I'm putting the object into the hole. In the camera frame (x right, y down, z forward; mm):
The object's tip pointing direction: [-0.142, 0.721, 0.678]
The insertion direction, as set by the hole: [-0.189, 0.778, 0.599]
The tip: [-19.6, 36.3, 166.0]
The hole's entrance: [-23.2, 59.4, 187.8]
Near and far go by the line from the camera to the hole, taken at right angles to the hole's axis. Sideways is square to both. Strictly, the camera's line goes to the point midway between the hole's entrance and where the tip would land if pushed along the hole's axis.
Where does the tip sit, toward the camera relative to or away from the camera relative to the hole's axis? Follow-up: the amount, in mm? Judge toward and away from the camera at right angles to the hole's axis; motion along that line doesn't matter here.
3 mm toward
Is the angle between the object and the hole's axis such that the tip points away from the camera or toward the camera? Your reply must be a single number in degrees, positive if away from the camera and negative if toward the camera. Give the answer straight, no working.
+6
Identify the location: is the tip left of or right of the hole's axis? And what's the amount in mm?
2 mm left
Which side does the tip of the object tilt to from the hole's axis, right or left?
right
